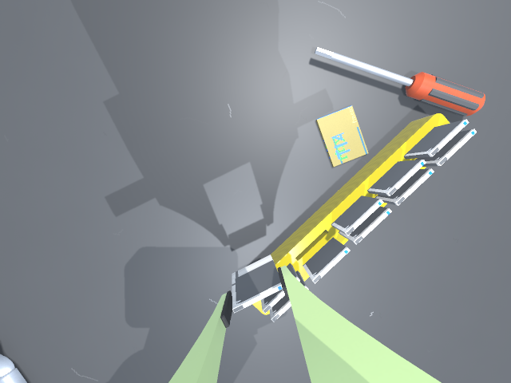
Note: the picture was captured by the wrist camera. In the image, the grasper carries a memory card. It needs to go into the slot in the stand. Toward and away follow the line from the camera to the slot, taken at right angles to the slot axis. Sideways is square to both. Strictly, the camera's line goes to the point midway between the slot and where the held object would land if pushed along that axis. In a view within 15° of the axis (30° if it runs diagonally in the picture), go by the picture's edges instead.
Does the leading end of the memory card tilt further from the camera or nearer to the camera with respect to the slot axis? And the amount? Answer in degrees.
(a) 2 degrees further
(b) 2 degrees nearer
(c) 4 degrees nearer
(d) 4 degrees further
c
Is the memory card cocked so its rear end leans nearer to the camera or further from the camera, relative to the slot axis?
Further
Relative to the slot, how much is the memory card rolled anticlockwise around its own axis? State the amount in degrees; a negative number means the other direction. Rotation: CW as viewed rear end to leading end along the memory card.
-18
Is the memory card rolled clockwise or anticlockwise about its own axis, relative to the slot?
Clockwise
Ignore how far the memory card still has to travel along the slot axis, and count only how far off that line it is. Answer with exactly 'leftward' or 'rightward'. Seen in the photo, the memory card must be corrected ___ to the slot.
rightward
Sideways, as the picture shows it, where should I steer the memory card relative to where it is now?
Further right
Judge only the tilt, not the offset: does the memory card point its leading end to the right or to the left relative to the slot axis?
Left
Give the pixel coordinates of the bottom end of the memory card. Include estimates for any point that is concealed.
(252, 265)
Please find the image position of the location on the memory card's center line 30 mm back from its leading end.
(258, 295)
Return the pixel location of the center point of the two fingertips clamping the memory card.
(255, 283)
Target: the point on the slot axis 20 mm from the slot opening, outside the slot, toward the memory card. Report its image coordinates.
(323, 257)
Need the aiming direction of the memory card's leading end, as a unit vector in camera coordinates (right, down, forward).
[-0.10, -0.13, 0.99]
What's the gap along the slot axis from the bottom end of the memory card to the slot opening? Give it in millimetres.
2.4 mm
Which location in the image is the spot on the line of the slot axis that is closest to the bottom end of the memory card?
(313, 246)
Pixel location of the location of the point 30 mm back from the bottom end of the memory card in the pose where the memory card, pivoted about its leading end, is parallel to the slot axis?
(254, 292)
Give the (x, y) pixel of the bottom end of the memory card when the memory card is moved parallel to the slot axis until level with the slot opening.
(251, 263)
